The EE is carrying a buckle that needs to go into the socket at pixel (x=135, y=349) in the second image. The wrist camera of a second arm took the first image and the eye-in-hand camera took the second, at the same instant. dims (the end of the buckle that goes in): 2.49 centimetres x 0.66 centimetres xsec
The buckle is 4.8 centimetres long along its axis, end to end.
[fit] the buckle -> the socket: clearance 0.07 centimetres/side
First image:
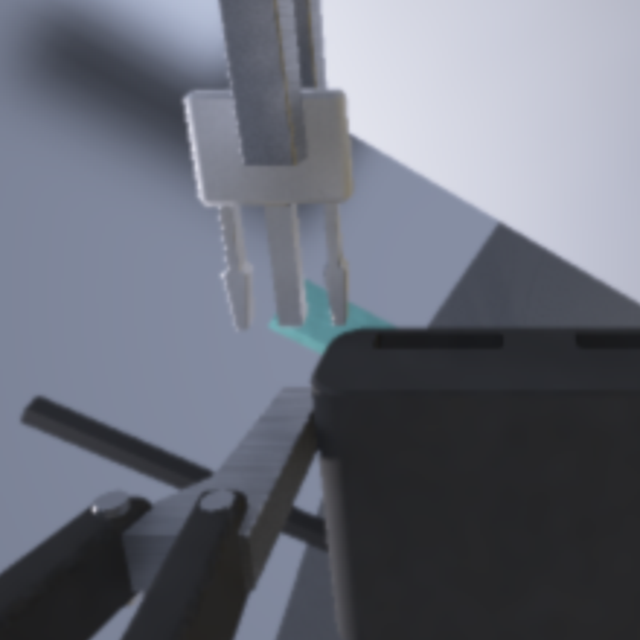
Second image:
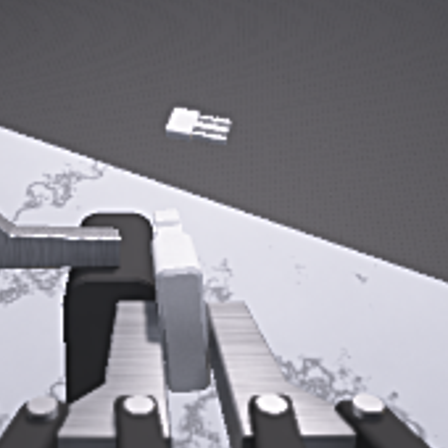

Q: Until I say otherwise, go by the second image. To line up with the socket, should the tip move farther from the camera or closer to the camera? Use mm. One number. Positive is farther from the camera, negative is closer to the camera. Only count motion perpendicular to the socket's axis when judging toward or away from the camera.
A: 30.9

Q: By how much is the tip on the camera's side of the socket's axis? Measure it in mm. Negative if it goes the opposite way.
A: 30.9

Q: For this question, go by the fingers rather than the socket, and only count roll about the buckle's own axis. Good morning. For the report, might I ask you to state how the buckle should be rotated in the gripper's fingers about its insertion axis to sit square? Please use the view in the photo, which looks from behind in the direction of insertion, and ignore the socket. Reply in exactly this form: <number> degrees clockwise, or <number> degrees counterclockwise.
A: 6 degrees clockwise

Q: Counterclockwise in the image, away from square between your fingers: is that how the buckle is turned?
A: Yes

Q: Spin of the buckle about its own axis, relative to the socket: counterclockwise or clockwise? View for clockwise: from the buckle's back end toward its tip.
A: Counterclockwise
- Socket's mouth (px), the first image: (438, 340)
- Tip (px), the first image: (293, 321)
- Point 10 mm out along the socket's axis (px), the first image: (436, 294)
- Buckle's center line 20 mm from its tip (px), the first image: (283, 232)
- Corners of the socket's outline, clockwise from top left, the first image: (376, 332), (502, 332), (503, 349), (370, 349)
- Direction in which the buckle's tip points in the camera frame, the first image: [0.00, 0.93, 0.36]
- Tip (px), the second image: (169, 248)
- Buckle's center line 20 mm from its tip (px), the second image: (174, 278)
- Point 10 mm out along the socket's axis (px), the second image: (136, 368)
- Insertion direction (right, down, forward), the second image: [-0.01, -0.31, 0.95]
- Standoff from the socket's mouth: 0.2 mm
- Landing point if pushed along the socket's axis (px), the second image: (168, 248)
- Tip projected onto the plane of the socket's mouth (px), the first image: (293, 322)

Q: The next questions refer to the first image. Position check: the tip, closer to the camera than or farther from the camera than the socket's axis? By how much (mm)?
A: 15.4 mm farther

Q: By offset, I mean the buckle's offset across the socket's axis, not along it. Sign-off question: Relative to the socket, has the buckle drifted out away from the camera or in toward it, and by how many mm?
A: Out away from the camera, 15.4 mm

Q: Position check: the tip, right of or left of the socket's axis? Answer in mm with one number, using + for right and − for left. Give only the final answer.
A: -29.3

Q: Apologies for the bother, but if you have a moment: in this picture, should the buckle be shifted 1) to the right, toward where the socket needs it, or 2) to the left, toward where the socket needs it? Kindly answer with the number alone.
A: 1
